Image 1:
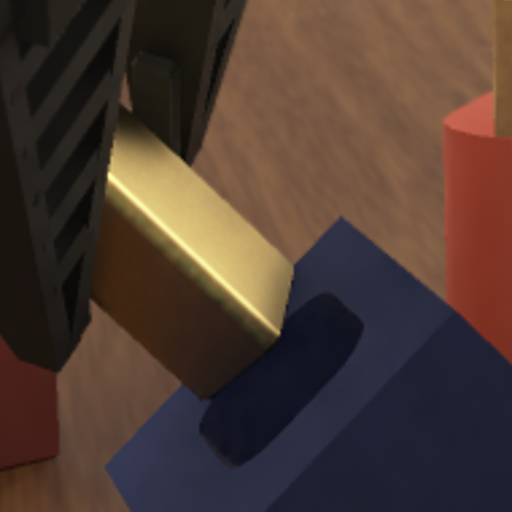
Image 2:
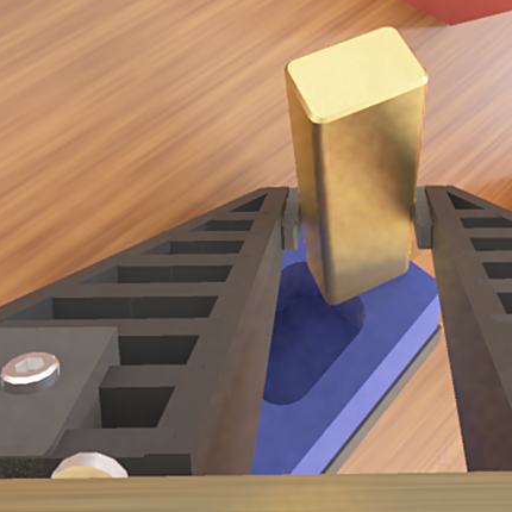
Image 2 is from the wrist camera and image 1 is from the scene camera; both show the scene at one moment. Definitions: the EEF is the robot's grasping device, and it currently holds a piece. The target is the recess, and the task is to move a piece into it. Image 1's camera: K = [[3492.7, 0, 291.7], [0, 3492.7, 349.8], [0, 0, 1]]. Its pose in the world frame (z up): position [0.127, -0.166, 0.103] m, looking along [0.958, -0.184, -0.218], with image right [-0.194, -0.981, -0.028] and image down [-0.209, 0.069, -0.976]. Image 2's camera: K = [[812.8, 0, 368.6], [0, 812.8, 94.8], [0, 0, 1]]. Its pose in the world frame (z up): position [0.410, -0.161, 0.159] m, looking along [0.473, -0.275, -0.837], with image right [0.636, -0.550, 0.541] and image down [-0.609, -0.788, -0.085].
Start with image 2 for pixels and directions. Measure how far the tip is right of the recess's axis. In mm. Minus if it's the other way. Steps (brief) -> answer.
Tip at (357, 264), recess at (293, 329)
Gap along the axis ≈ 0.2 mm
Pushed straight in, it lands at (357, 264)
Its miss has a component of 69.3 px right
Scale that way ≈ 5.54 px/mm
Offset = 69.3 / 5.54 = 12.5 mm
Answer: 12.5

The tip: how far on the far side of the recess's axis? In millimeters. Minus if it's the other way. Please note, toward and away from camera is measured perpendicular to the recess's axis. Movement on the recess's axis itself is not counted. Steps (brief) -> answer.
Image 2: tip at (357, 264), recess at (293, 329)
Image 1: tip at (251, 335), recess at (279, 378)
Let g be the gap along the axis, d the offset away from image 2's camera, and s the offset to the right in image 2
s ≈ 12.5 mm
In image 2 it looks 9.0 mm out along the axis: 0.37 g + 0.92 d - 0.1 s = 9.0
In image 1 it looks 4.9 mm out along the axis: 0.96 g + 0.21 d + 0.2 s = 4.9
Solving: g = 0.1 mm, d = 11.1 mm
Answer: 11.1

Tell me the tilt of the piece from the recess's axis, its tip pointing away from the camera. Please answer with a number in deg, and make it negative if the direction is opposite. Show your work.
If it were straight, the piece would be seen about 26° from end-on
It's seen about 26° from end-on
Its rear end leans 26 - 26 = 0°
Answer: 0

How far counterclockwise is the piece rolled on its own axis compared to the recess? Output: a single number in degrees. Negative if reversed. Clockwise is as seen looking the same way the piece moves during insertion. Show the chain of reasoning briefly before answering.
Across its tip, its midline runs from (318, 281) to (395, 247)
Matched to the recess, that would run from (329, 295) to (384, 235)
So it's rolled about 24° clockwise
Answer: -24

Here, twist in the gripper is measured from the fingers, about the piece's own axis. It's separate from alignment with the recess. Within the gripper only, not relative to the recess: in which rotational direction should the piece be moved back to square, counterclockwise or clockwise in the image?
Clockwise

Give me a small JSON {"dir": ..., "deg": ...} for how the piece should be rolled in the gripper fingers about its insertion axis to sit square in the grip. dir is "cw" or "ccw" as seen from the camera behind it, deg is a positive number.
{"dir": "cw", "deg": 25}
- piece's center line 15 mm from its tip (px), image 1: (144, 235)
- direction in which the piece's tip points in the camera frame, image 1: [0.70, 0.65, 0.28]
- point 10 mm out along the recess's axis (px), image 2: (289, 306)
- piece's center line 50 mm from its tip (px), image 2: (356, 102)
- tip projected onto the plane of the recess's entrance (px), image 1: (252, 336)
